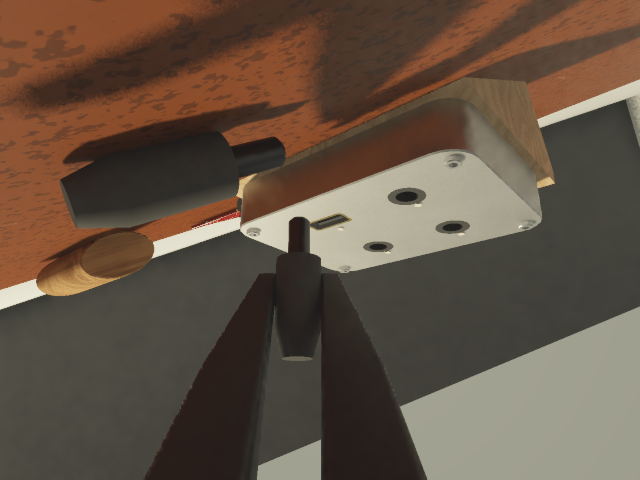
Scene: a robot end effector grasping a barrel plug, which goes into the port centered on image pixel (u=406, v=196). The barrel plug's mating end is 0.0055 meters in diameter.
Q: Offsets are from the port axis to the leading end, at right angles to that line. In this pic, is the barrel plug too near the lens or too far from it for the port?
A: Too near
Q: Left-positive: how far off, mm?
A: 28.3 mm
